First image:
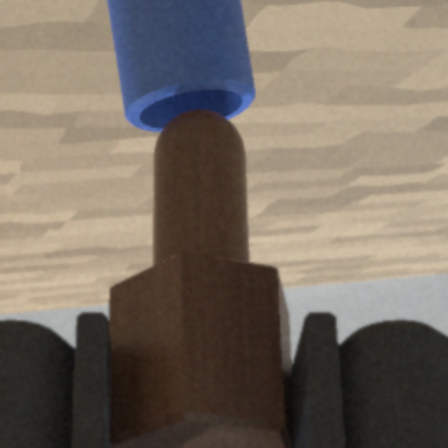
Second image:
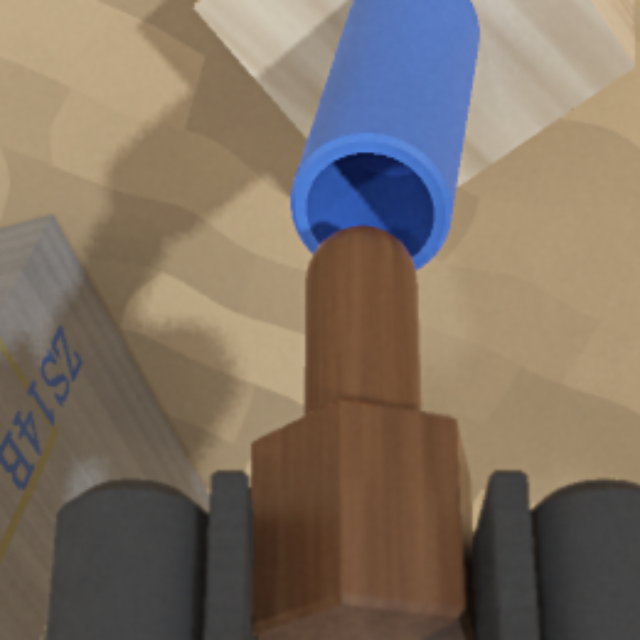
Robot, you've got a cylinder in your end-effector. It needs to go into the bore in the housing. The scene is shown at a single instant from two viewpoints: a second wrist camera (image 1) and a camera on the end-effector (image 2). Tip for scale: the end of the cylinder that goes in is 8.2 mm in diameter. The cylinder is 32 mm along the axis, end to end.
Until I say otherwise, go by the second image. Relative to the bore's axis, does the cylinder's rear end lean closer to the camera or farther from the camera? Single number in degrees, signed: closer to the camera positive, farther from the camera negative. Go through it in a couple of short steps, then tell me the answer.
Leading end at (360, 239)
30 mm back along its center line: (366, 616)
If it were straight, that would be at (292, 519)
The difference has a component of 101.7 px farther from the camera
At about 11.07 px/mm, that's 101.7 / 11.07 = 9.2 mm
Its rear end leans asin(9.2 / 30) = 18° that way, so its leading end points closer to the camera
So: -18
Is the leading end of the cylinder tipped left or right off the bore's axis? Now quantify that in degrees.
Left, 12°
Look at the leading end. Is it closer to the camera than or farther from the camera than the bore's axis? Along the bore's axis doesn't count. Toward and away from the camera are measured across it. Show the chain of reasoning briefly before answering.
The second image: leading end at (360, 239), bore at (369, 213)
The first image: leading end at (199, 120), bore at (191, 110)
Let g be the gap along the axis, d the offset away from the second image's camera, and s the offset to the right in the second image
s ≈ -0.2 mm
In the second image it looks 1.9 mm out along the axis: 0.52 g + 0.85 d = 1.9
In the first image it looks 1.0 mm out along the axis: 0.95 g - 0.31 d - 0.08 s = 1.0
Solving: g = 1.5 mm, d = 1.3 mm
So: Farther
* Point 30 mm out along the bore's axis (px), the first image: (242, 435)
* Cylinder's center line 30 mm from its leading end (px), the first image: (203, 430)
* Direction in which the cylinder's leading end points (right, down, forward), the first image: [0.00, -0.93, 0.37]
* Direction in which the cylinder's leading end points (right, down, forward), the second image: [0.00, -0.93, 0.37]
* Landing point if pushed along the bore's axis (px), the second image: (363, 228)
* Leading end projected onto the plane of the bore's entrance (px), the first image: (196, 104)
